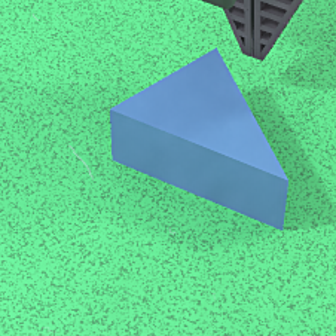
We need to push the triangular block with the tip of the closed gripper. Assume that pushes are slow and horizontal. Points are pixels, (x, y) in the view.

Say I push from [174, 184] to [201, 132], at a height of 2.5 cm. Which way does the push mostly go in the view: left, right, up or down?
up

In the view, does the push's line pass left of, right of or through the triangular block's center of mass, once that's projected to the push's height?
Through it

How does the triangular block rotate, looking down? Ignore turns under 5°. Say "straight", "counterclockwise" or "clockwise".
straight
